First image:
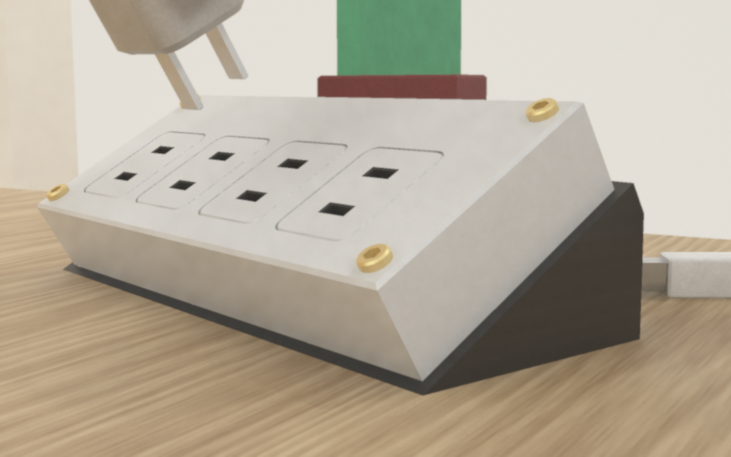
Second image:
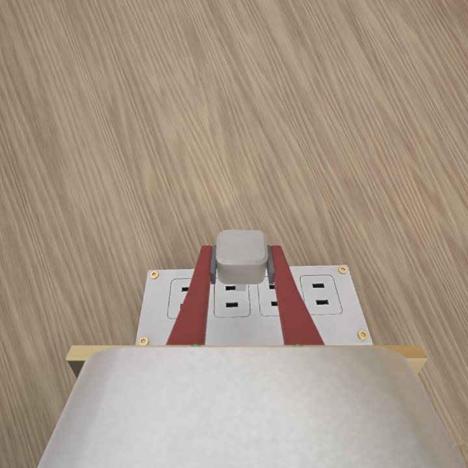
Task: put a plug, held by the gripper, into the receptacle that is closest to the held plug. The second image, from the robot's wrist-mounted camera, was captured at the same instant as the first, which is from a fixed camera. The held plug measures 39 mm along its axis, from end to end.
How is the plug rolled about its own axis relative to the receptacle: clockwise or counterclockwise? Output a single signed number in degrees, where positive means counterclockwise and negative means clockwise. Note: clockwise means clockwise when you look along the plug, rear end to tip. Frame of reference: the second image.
-2

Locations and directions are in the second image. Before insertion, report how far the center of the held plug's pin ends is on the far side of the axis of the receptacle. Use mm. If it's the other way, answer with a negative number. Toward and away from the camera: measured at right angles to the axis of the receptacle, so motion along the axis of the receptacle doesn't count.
-1

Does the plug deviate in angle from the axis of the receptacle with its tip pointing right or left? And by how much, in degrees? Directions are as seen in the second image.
0 deg

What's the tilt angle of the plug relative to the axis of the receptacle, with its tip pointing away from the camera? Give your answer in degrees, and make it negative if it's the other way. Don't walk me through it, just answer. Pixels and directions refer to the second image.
0

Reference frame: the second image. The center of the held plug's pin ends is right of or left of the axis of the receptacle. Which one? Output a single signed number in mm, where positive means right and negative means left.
6

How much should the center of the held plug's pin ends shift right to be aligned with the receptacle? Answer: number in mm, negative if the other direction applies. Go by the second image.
-6
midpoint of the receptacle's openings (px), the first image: [272, 179]
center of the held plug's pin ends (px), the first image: [217, 93]
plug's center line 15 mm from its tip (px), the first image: [184, 31]
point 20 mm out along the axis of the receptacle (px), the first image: [230, 100]
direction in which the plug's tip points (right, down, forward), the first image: [0.40, 0.81, 0.43]
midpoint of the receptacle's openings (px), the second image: [231, 296]
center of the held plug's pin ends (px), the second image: [240, 281]
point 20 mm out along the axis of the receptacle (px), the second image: [231, 281]
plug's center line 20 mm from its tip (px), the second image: [241, 263]
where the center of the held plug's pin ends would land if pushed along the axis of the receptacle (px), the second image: [239, 297]
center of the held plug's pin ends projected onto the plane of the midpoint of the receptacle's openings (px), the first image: [261, 175]
